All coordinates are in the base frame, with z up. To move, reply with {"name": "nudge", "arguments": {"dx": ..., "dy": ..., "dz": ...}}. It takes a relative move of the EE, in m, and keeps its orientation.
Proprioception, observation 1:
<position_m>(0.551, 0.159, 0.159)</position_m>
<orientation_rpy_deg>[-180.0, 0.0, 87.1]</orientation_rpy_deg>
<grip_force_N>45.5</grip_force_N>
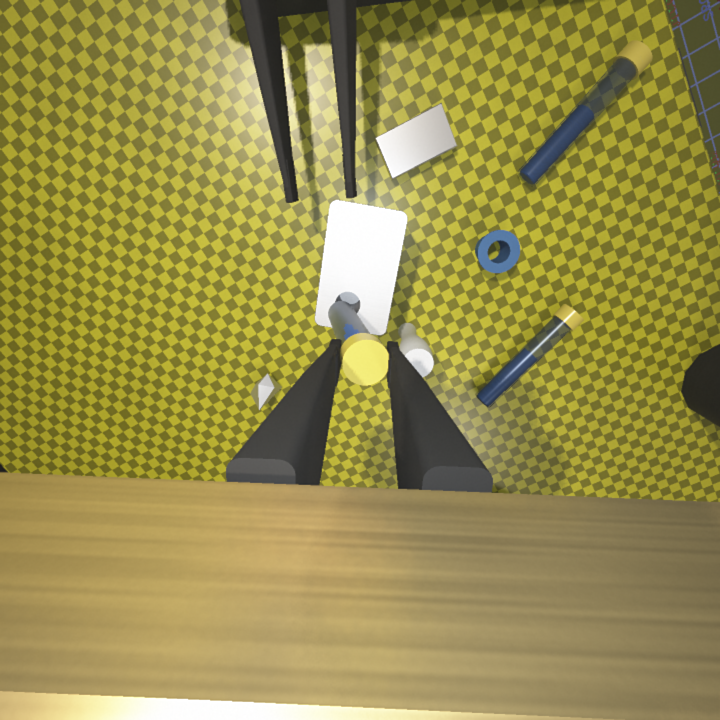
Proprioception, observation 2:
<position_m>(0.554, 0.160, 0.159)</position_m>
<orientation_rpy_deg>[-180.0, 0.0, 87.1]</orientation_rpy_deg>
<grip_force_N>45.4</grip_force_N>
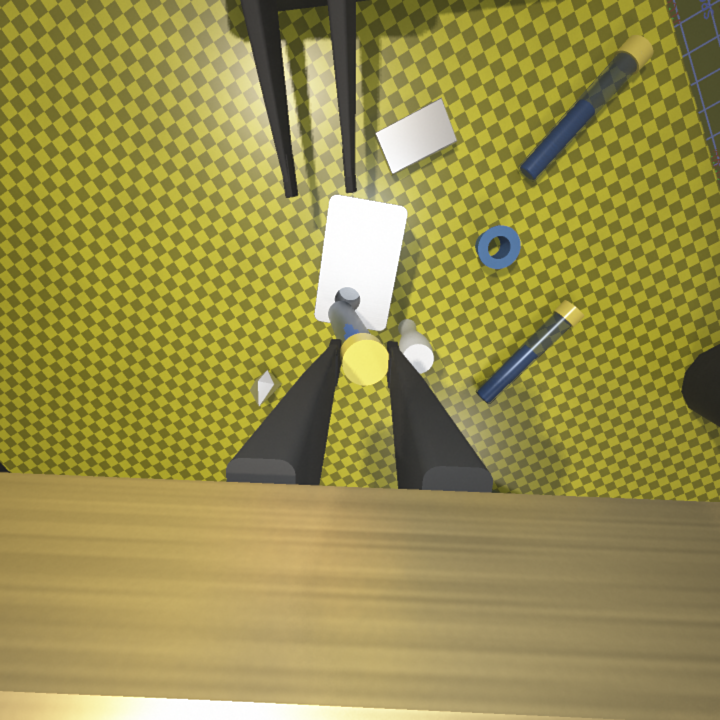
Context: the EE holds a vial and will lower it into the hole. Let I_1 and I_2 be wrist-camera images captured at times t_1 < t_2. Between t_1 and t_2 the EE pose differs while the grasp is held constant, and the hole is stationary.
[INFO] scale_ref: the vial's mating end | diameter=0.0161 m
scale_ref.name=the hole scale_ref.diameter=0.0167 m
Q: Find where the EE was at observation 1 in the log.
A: (0.551, 0.159, 0.159)
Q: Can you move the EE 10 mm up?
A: {"name": "nudge", "arguments": {"dx": 0.000, "dy": 0.000, "dz": 0.010}}
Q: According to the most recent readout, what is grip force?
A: 45.4 N
